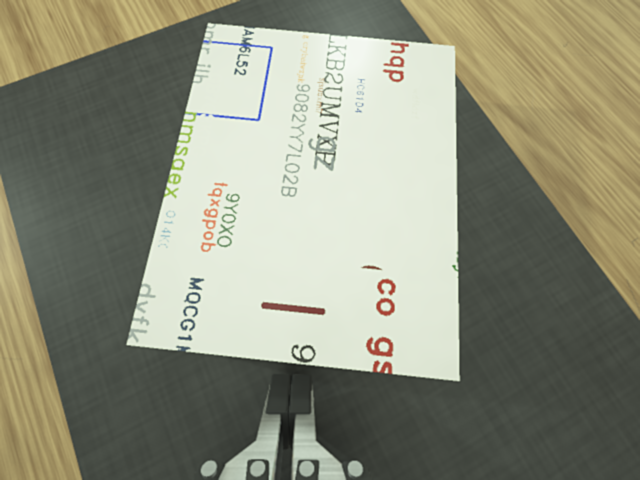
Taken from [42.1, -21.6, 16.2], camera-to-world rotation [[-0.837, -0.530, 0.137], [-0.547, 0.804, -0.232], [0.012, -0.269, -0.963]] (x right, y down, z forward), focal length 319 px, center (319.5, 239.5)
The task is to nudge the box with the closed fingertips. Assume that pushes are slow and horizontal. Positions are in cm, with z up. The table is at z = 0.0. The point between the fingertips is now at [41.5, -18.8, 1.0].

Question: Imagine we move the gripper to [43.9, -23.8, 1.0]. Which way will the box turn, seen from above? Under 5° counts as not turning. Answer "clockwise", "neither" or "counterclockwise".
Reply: neither

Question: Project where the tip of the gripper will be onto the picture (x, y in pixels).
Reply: [309, 268]
